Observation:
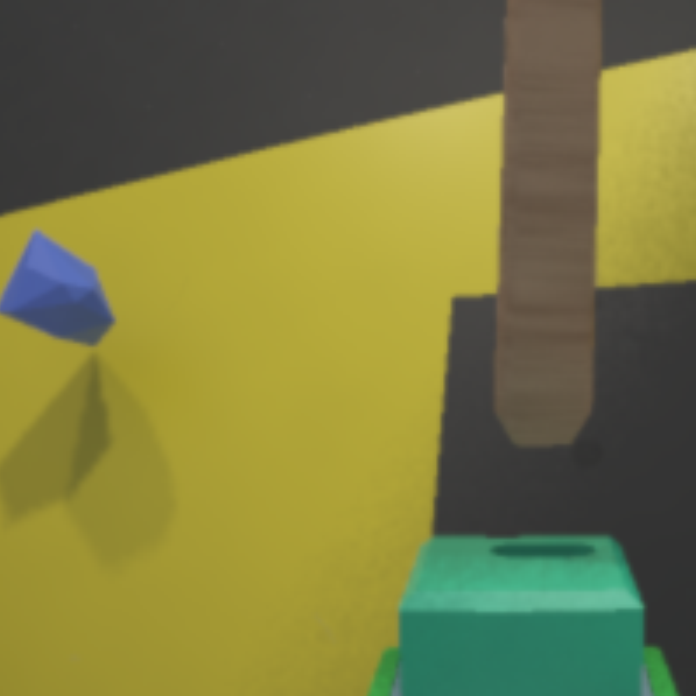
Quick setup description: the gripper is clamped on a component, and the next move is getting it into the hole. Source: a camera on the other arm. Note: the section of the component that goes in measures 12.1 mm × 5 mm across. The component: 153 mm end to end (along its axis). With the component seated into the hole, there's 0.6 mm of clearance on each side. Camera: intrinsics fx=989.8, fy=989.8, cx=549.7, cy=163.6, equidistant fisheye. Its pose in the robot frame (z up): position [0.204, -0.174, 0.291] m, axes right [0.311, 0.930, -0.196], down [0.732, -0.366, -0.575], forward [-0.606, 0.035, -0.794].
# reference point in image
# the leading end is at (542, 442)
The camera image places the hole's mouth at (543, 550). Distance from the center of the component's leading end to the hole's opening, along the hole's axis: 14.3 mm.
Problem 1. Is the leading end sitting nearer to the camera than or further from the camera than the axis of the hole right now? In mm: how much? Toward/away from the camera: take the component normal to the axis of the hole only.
nearer, 1.8 mm
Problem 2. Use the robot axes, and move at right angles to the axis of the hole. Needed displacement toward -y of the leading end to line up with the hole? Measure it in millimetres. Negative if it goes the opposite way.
0.0
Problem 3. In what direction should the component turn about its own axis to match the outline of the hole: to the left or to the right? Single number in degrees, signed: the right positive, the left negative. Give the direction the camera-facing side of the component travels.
-15
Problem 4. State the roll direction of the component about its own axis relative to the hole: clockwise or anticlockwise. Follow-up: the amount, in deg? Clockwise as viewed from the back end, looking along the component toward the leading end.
anticlockwise, 15°
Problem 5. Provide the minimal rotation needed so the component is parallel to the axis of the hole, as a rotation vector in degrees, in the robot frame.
[0, -1, 2]
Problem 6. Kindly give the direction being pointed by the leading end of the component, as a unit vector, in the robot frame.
[0.77, -0.39, -0.50]
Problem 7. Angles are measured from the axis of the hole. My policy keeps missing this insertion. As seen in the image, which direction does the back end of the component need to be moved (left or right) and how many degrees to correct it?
Left, 2 degrees
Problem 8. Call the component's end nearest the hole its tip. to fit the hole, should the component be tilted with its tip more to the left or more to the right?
right
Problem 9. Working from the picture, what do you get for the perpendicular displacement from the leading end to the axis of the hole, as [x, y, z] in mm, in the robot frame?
[-0.9, 0.0, -1.6]
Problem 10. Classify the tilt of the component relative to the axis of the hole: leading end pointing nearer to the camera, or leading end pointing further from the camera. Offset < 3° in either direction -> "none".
none
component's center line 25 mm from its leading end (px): (548, 238)
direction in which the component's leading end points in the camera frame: [-0.03, 1.00, -0.08]
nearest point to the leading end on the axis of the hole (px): (542, 440)
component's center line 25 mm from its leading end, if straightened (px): (541, 238)
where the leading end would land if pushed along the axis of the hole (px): (542, 554)
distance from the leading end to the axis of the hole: 1.8 mm
